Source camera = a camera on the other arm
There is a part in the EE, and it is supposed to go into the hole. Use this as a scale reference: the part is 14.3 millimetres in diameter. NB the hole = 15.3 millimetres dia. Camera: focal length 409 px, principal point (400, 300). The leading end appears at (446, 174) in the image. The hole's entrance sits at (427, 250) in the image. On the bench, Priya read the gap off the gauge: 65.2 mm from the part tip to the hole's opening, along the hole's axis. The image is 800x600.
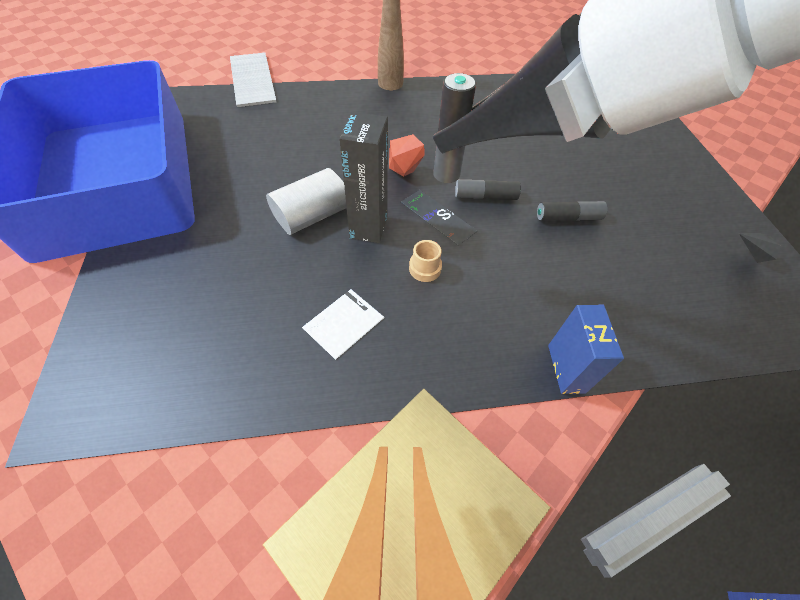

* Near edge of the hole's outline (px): (426, 258)
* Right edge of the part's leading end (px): (460, 176)
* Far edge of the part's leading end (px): (447, 165)
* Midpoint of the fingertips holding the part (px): (447, 135)
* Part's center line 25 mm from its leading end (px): (452, 132)
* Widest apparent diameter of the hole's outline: 23 px
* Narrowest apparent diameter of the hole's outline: 17 px
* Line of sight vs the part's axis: 51°
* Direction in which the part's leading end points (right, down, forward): [-0.02, 0.55, 0.84]
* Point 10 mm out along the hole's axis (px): (428, 239)
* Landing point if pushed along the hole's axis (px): (434, 254)

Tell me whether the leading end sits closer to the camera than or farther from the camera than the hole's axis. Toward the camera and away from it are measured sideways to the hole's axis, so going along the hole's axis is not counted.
Closer

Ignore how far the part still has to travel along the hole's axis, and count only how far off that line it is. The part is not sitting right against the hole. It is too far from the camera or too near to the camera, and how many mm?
Too near to the camera, by 3.0 mm.

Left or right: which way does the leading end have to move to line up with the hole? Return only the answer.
Left

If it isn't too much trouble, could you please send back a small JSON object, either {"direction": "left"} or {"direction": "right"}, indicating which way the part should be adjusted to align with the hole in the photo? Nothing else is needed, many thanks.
{"direction": "left"}
